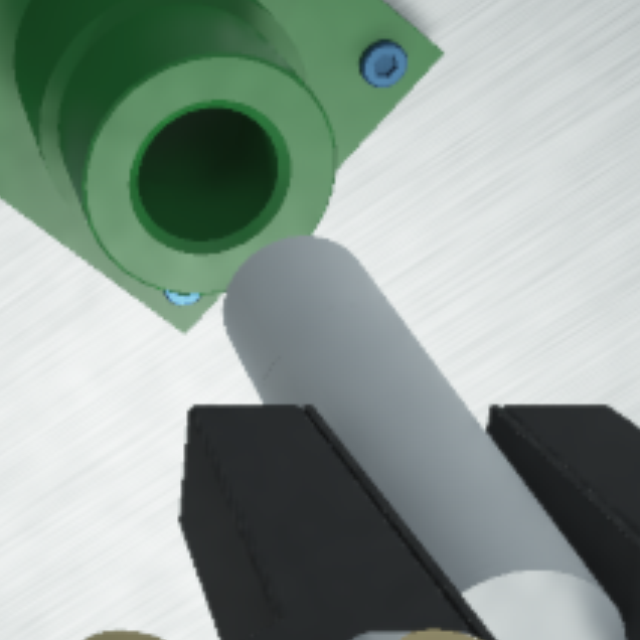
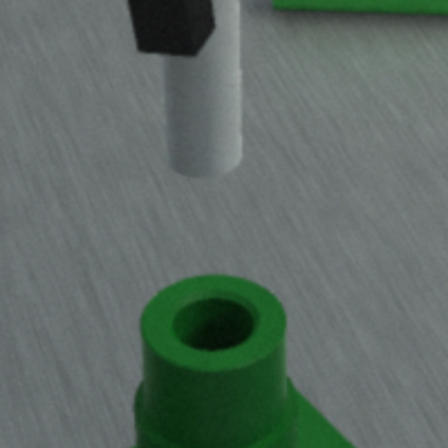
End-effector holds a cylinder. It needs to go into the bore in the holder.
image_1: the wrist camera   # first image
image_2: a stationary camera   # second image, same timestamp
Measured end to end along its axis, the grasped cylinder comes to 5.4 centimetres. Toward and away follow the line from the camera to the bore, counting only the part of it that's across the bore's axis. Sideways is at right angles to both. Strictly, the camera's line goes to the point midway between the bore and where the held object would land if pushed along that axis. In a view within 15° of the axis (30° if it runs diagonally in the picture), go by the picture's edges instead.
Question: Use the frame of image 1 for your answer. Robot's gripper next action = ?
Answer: Shift the cylinder 0.7 mm left. Then guide it straight in.
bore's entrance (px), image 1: (209, 178)
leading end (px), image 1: (296, 304)
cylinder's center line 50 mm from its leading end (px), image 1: (496, 626)
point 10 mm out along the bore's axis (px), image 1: (230, 213)
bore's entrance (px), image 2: (213, 319)
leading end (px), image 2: (203, 155)
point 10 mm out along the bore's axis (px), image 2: (211, 275)
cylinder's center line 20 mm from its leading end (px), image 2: (200, 51)
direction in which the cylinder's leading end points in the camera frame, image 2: [0.01, 0.80, 0.60]
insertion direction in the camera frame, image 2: [0.01, 0.80, 0.60]
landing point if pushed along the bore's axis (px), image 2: (209, 317)
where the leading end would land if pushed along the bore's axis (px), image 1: (213, 170)
